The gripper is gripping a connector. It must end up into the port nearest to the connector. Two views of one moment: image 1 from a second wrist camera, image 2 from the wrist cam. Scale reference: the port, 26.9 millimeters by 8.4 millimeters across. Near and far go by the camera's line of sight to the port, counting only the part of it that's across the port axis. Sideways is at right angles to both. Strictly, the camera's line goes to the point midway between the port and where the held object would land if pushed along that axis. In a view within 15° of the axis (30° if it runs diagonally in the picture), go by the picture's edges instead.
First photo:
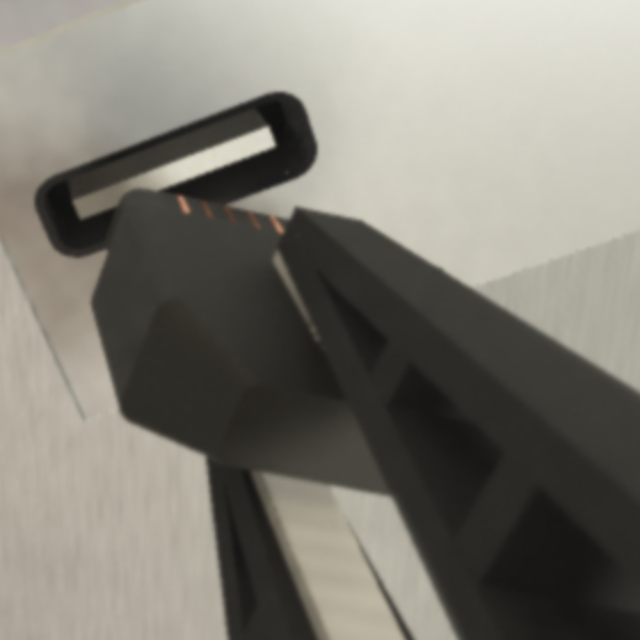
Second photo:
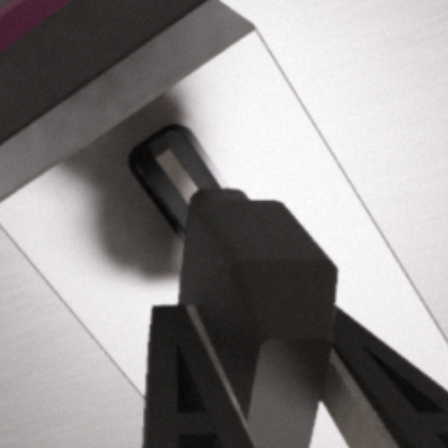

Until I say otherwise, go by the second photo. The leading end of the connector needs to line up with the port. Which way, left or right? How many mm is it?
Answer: 3.7 mm right
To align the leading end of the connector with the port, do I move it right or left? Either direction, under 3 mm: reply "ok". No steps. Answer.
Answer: Right
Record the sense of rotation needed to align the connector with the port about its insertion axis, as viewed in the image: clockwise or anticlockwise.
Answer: anticlockwise
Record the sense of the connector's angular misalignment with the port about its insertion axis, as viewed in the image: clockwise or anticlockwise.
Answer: clockwise
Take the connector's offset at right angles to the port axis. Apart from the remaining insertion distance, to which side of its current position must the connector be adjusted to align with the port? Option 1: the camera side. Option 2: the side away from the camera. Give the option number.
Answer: 1
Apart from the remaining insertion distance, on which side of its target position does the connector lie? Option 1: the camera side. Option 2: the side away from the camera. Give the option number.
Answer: 2
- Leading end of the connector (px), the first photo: [243, 247]
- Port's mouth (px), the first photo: [174, 177]
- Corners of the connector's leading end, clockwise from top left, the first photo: [124, 182], [389, 239], [357, 308], [99, 254]
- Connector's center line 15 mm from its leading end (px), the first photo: [292, 336]
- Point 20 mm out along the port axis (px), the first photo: [223, 279]
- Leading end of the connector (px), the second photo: [208, 272]
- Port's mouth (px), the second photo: [201, 208]
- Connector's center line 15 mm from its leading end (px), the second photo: [242, 335]
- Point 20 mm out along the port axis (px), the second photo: [243, 277]
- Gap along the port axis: 10.3 mm
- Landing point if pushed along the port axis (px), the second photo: [189, 238]
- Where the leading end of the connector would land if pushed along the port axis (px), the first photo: [217, 197]
